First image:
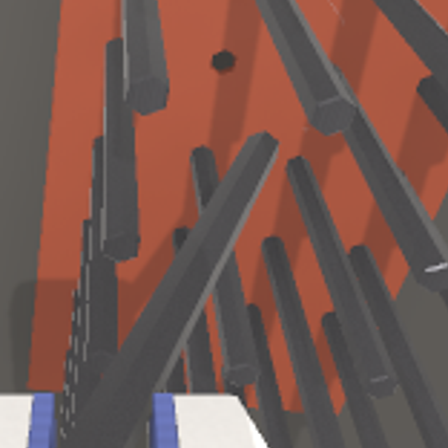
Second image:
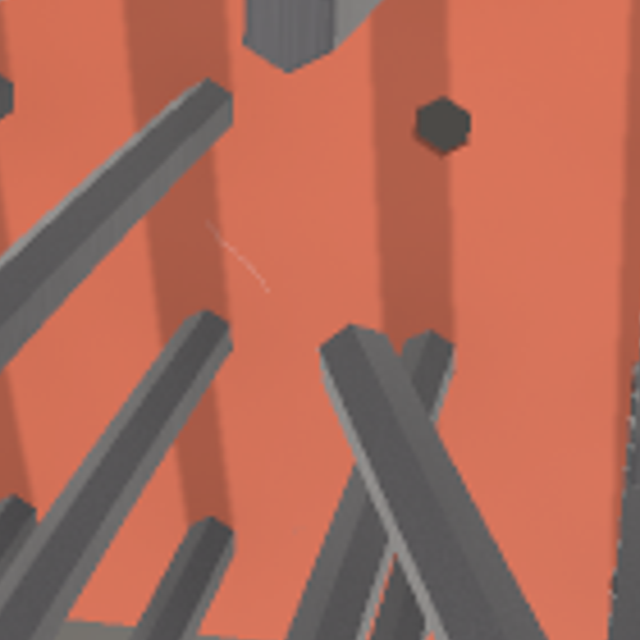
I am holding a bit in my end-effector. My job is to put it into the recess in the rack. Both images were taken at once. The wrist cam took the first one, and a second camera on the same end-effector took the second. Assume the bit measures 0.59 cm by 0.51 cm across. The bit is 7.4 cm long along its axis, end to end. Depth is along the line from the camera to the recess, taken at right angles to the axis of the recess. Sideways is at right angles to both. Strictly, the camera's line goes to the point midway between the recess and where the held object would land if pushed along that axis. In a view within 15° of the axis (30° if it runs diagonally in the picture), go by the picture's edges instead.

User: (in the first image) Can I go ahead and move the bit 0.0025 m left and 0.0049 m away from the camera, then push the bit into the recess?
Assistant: Not yet. Swing the bit's rear end 19° right and 15° away from the camera, pivoting on its leading end. Roll it 7° clockwise, as seen from its rear end. Then make that move, and slide it straight in.
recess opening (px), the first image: [223, 62]
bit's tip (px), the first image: [263, 146]
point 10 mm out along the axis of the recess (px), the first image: [229, 83]
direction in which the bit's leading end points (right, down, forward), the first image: [0.39, -0.45, 0.80]
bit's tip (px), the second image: [353, 356]
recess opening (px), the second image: [442, 126]
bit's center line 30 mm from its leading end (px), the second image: [464, 588]
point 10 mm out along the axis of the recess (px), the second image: [426, 155]
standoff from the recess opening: 0.0433 m
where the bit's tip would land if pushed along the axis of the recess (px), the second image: [439, 180]
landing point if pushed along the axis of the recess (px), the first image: [228, 39]
